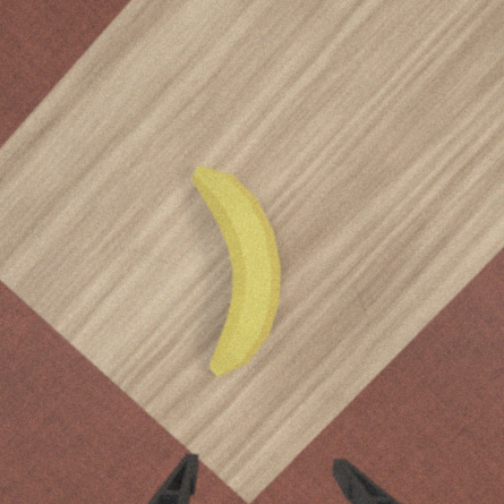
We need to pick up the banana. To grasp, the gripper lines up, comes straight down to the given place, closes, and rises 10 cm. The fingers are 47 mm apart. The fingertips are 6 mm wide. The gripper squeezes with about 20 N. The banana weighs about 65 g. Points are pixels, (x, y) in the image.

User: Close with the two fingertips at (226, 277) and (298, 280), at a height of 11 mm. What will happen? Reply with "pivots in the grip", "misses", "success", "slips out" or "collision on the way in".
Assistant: success
